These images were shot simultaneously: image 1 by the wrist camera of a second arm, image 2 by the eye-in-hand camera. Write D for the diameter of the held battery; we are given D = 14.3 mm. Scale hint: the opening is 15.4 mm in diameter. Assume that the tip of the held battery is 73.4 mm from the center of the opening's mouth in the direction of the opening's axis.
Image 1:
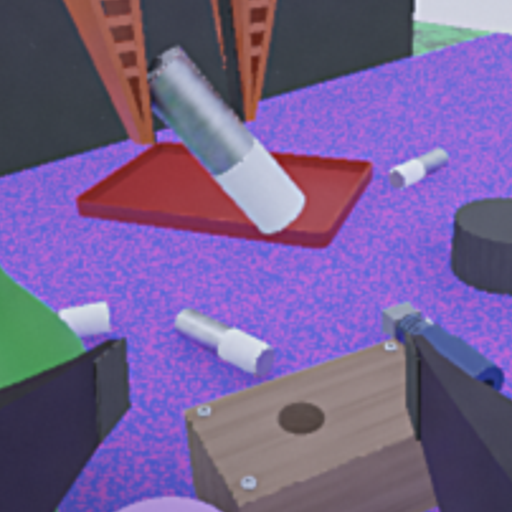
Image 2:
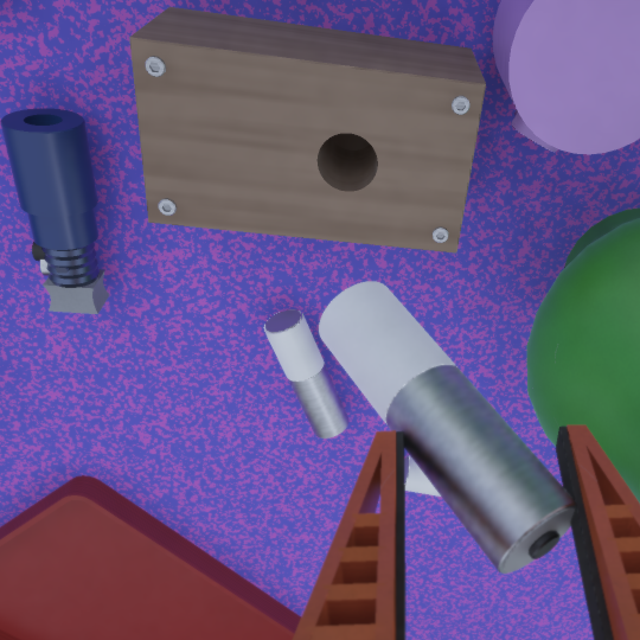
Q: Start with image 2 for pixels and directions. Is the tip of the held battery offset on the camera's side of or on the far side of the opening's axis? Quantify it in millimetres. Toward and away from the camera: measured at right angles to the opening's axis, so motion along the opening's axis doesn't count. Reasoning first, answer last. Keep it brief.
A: Image 2: leading end at (354, 313), opening at (347, 163)
Image 1: leading end at (283, 213), opening at (301, 417)
Let g be the gap along the axis, d the offset away from image 2's camera, and s the offset to the right in image 2
s ≈ 4.2 mm
In image 2 it looks 24.5 mm out along the axis: 0.35 g + 0.93 d - 0.03 s = 24.5
In image 1 it looks 53.1 mm out along the axis: 0.75 g + 0.59 d - 0.29 s = 53.1
Solving: g = 73.3 mm, d = -1.1 mm
=> Camera's side, 1.1 mm
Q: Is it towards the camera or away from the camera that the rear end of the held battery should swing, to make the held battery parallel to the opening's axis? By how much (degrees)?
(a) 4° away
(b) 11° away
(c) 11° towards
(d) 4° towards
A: c
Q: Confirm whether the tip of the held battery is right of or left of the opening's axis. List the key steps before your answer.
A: Leading end at (354, 313), opening at (347, 163)
Gap along the axis ≈ 73.4 mm
Pushed straight in, it lands at (364, 159)
Its miss has a component of 16.6 px right
Scale that way ≈ 3.96 px/mm
Offset = 16.6 / 3.96 = 4.2 mm
=> Right
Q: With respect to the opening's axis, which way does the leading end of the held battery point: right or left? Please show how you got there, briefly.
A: Leading end at (354, 313)
50 mm back along its center line: (541, 540)
If it were straight, that would be at (339, 545)
The difference has a component of 215.7 px right
At about 7.83 px/mm, that's 215.7 / 7.83 = 27.5 mm
Its rear end leans asin(27.5 / 50) = 33° that way, so its leading end points left
=> Left
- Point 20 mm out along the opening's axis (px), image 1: (299, 367)
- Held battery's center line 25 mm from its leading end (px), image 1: (223, 145)
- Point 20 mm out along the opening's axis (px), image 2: (344, 194)
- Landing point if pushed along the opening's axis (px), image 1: (291, 424)
